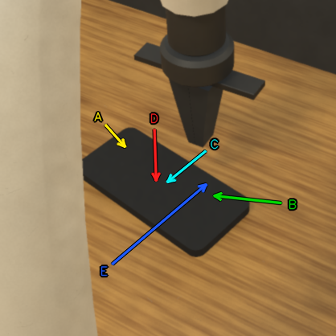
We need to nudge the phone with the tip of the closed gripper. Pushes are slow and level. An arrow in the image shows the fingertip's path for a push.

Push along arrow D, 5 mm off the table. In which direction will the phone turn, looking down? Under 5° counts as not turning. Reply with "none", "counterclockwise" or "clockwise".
counterclockwise
